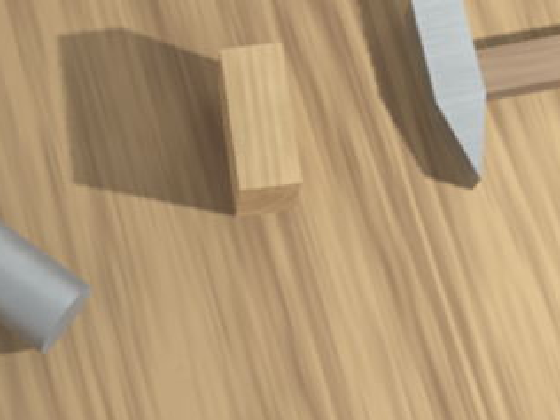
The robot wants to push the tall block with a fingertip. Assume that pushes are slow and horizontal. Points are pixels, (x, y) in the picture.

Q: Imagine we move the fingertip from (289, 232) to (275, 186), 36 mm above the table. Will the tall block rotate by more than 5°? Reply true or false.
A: false
